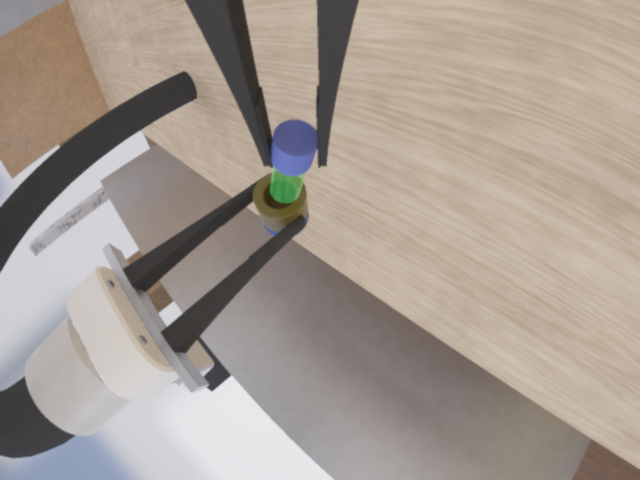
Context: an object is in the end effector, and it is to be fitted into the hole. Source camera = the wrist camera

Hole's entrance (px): x=279, y=193
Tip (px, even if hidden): x=284, y=190
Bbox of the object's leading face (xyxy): [271, 179, 298, 202]
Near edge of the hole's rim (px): x=282, y=207
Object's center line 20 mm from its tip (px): x=289, y=168
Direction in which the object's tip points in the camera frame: [-0.19, 0.33, 0.93]
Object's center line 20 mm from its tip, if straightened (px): x=279, y=168
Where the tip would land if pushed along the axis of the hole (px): x=287, y=200
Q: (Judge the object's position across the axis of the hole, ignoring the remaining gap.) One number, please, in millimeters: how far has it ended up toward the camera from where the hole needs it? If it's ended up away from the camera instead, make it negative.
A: +5.2 mm
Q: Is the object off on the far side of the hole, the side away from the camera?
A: No
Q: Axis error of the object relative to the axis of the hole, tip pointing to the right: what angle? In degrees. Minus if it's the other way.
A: -11.2
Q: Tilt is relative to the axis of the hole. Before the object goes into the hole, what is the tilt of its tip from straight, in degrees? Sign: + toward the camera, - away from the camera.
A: -3.3°
